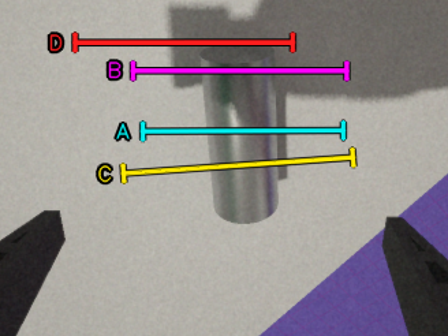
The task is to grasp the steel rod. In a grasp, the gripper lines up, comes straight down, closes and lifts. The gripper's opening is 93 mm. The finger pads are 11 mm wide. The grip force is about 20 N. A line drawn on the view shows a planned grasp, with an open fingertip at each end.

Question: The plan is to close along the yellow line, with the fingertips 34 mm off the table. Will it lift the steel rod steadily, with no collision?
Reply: No
